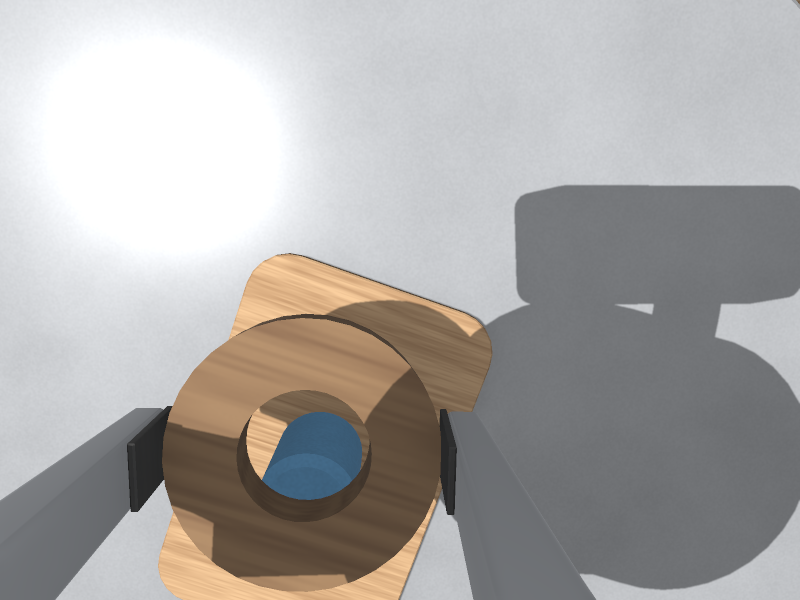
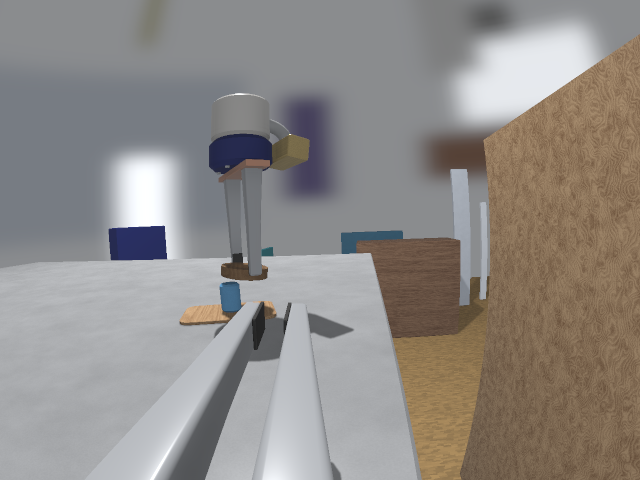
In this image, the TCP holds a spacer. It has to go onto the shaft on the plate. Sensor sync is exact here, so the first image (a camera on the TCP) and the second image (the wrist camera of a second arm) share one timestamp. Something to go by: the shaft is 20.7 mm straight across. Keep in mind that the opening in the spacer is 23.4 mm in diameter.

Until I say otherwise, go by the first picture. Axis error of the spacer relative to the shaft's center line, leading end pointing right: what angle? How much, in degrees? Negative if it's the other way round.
-1.8

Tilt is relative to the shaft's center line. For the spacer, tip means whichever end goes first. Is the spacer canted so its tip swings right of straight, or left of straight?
Left

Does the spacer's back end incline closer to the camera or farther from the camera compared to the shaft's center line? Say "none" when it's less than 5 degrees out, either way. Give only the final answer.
closer

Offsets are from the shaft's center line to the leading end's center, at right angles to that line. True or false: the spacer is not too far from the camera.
True

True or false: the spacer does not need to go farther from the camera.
False
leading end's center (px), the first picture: (308, 439)
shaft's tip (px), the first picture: (305, 505)
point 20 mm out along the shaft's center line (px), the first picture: (290, 563)
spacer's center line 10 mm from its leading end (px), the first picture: (304, 455)
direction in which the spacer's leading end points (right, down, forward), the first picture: [-0.08, -0.05, 1.00]
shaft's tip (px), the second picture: (229, 283)
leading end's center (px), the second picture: (244, 276)
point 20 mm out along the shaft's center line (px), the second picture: (227, 263)
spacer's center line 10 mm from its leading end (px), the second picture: (244, 266)
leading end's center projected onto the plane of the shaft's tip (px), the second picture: (244, 281)
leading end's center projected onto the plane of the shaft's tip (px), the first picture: (312, 428)
